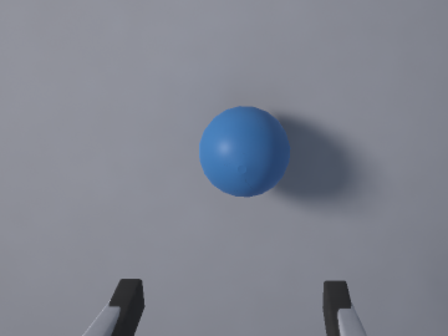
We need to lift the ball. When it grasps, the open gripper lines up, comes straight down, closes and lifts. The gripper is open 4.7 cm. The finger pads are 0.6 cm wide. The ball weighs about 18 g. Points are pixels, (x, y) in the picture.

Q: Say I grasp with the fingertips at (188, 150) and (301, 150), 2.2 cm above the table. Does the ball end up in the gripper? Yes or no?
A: Yes
